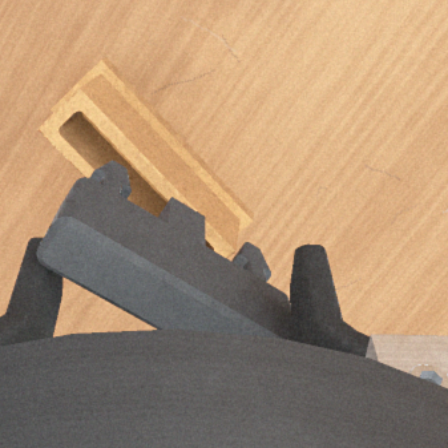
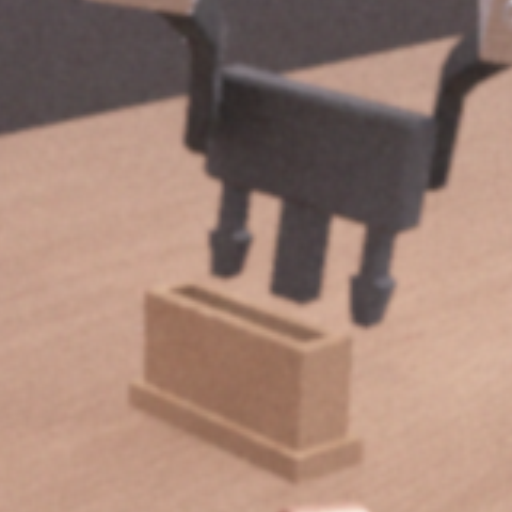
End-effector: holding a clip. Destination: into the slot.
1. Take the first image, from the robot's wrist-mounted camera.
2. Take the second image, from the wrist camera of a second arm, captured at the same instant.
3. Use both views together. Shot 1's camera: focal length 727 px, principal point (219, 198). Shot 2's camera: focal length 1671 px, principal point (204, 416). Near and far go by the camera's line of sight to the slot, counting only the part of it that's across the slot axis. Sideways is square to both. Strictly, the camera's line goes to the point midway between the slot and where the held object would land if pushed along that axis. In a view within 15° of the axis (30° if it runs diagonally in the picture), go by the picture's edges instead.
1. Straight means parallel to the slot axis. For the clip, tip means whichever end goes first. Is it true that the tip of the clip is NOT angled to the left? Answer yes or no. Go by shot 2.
no

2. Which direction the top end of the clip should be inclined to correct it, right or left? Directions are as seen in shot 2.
It should be inclined to the left.

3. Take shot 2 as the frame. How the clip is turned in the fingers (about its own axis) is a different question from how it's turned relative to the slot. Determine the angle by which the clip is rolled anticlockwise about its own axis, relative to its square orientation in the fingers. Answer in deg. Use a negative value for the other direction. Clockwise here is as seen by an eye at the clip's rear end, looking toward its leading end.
-31

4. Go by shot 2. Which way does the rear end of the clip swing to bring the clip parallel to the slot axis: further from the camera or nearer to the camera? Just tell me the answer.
further

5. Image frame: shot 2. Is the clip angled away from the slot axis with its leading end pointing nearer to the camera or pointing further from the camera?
further

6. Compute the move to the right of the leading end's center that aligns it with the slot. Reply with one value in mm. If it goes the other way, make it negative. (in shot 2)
-8.7

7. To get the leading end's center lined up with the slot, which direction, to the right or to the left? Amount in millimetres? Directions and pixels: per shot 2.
left, 8.7 mm

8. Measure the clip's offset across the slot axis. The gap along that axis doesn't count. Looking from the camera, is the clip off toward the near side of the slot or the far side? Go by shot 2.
Near side

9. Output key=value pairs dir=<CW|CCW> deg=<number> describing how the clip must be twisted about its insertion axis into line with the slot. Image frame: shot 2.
dir=CW deg=14

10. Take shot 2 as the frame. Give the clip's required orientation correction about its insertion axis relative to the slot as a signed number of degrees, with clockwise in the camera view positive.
14°
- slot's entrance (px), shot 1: (137, 192)
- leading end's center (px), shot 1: (180, 217)
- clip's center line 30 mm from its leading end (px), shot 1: (175, 289)
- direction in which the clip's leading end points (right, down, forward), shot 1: [-0.02, -0.34, 0.94]
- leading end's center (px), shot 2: (294, 298)
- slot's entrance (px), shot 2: (244, 312)
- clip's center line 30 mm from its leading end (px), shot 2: (318, 130)
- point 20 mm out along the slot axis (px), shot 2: (247, 202)
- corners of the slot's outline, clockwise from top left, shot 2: (164, 289), (191, 283), (331, 336), (303, 343)
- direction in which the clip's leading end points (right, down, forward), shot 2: [-0.11, 0.91, 0.39]
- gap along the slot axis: 4.0 mm
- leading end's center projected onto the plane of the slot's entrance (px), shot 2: (293, 319)
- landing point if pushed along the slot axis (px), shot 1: (183, 210)
